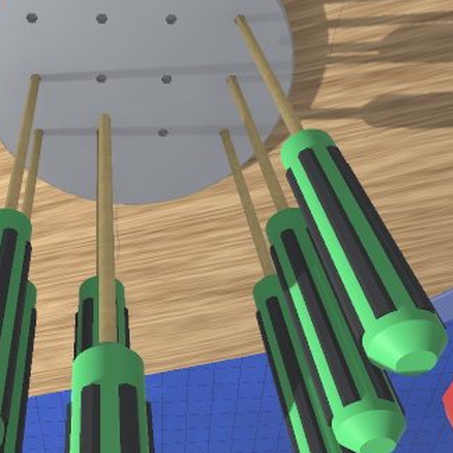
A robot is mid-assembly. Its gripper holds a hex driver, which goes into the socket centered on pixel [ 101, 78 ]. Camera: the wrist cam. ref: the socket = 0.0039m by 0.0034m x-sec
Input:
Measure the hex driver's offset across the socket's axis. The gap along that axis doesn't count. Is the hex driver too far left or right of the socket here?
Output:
right
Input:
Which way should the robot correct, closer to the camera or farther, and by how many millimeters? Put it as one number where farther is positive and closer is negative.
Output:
+10.0 mm
